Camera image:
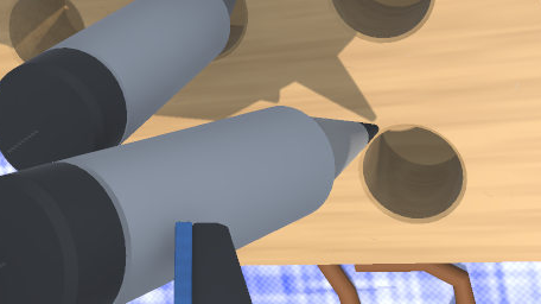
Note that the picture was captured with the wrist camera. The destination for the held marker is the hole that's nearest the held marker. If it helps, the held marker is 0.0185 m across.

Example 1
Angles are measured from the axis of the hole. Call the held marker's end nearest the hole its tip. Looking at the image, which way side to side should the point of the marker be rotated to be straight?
Left
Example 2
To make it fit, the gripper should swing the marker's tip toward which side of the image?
Left
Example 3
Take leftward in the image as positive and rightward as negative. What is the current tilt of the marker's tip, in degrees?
-18°
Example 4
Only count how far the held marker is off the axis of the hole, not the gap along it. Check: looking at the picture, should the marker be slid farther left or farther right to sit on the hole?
Farther right
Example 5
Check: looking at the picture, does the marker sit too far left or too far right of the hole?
Too far left
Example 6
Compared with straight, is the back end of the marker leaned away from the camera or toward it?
Toward the camera
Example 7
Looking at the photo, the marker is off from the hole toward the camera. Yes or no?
Yes
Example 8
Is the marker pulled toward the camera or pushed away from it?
pulled
